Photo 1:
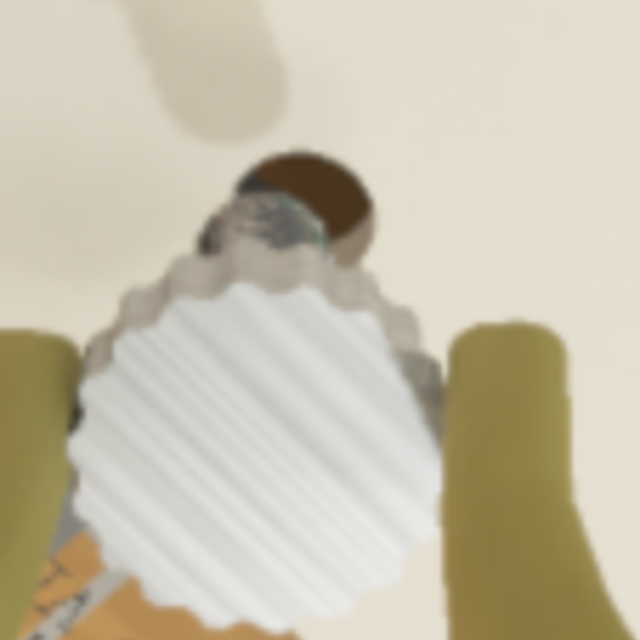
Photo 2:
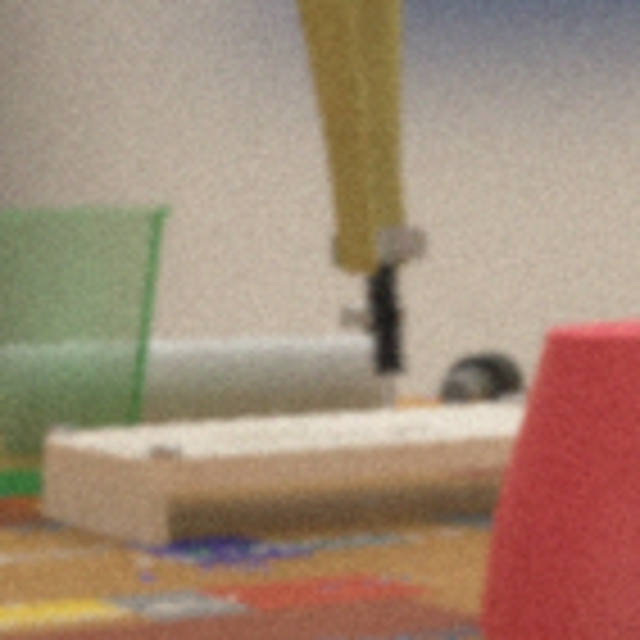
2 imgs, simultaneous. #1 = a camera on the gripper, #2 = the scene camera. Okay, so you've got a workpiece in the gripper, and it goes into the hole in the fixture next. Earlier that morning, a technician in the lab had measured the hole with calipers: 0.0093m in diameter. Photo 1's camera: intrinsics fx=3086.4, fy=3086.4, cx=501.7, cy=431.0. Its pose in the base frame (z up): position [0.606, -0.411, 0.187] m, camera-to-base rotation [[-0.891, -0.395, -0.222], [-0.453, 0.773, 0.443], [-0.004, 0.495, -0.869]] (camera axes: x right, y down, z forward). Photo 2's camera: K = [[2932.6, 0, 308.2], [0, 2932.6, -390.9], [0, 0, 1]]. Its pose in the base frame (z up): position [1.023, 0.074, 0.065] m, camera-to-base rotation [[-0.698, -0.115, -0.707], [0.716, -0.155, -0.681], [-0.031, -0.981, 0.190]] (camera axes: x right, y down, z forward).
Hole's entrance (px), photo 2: (408, 430)
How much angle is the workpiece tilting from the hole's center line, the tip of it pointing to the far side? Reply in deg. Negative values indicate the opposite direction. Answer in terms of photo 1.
6
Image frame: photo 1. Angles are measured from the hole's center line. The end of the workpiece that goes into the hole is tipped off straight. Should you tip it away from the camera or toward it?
toward
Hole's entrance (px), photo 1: (301, 219)
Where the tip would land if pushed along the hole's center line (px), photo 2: (393, 431)
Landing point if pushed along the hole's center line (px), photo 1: (273, 178)
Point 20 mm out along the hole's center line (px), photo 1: (279, 375)
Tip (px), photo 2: (391, 377)
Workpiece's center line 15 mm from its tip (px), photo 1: (261, 355)
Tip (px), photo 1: (261, 253)
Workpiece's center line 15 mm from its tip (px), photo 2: (383, 300)
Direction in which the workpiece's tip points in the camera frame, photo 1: [-0.07, -0.42, 0.91]
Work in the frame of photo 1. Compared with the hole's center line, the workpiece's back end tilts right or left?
Right
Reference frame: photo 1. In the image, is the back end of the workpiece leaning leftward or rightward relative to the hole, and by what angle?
Rightward, 3°
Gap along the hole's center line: 10 mm
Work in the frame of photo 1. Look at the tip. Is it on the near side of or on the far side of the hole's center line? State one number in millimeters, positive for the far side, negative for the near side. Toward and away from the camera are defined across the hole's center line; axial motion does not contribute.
-2
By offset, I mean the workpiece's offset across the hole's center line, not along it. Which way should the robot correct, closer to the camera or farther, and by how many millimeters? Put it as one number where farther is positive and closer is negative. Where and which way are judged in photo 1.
+2 mm
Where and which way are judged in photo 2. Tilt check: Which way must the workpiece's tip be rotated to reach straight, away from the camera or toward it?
The tip must be rotated 5° away from the camera.
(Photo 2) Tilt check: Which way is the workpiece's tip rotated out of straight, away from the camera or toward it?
The tip is rotated 5° toward the camera.
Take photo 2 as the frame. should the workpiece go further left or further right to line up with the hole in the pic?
further right
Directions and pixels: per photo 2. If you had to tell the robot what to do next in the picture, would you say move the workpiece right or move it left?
I'd say move it right.
